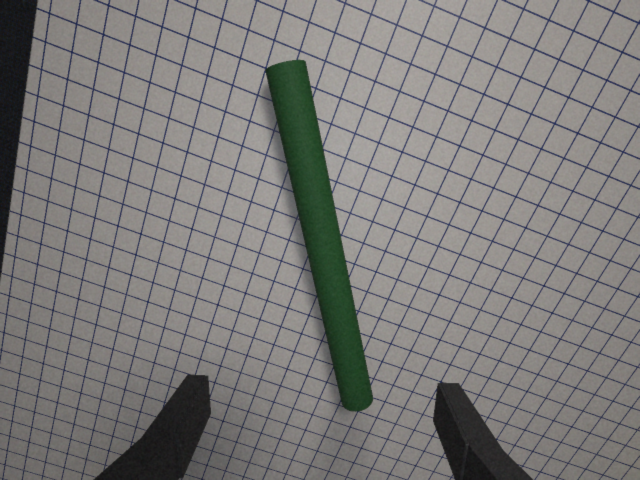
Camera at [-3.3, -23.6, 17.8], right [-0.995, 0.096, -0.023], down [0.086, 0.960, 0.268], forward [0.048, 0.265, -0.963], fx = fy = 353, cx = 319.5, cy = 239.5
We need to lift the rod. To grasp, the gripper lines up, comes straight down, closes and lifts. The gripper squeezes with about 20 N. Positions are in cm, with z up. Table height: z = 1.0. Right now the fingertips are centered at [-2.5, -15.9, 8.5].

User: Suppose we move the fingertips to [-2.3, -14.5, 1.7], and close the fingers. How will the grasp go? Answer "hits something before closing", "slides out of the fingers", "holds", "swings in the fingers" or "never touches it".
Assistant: holds
